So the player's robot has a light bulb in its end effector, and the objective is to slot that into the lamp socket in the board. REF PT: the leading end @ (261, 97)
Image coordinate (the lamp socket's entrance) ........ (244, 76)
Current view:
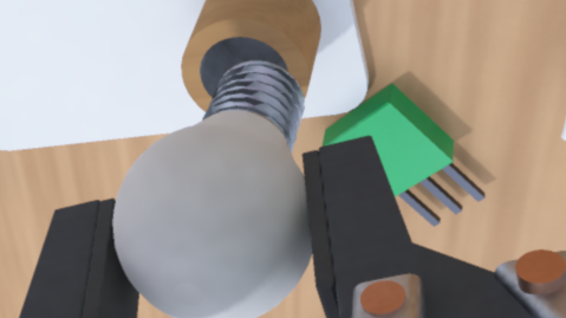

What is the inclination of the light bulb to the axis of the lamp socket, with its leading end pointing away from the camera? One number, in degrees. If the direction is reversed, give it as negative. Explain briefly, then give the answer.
Leading end at (261, 97)
30 mm back along its center line: (214, 223)
If it were straight, that would be at (221, 231)
The difference has a component of 4.4 px toward the camera
At about 5.46 px/mm, that's 4.4 / 5.46 = 0.8 mm
Its back end leans asin(0.8 / 30) = 2° that way, so its leading end points away from the camera
=> 2

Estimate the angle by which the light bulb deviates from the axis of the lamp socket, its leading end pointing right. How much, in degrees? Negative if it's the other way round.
2

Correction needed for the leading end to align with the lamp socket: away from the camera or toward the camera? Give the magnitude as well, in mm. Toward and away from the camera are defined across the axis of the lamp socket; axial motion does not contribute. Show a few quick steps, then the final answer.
Leading end at (261, 97), lamp socket at (244, 76)
Gap along the axis ≈ 7.5 mm
Pushed straight in, it lands at (269, 70)
Its miss has a component of 12.6 px toward the camera
Scale that way ≈ 5.19 px/mm
Offset = 12.6 / 5.19 = 2.4 mm
=> away, 2.4 mm

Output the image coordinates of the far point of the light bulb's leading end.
(250, 131)

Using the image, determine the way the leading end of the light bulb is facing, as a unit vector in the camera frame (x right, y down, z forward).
[0.28, -0.63, 0.73]

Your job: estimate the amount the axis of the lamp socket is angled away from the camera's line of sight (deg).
36°
